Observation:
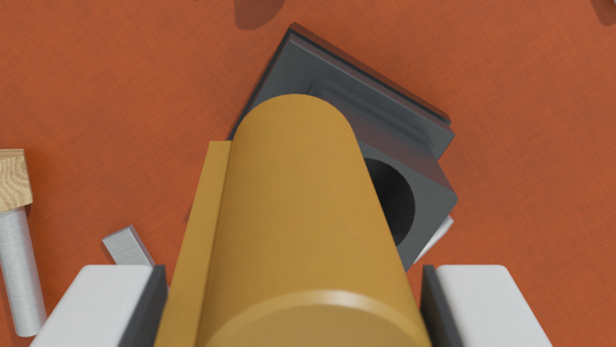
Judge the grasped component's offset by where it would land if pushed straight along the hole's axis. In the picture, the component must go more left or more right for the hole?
More right

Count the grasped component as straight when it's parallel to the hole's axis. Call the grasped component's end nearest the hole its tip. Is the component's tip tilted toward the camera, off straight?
Yes.

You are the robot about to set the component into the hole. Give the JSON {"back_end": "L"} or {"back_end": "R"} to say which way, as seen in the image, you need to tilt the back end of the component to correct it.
{"back_end": "L"}

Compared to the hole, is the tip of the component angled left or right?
Left.

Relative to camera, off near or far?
Near

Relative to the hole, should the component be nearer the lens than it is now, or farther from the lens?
Farther

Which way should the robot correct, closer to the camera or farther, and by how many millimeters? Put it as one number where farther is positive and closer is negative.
+33.9 mm

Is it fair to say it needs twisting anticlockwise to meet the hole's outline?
No

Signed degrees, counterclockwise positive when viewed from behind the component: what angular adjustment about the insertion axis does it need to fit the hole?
-30
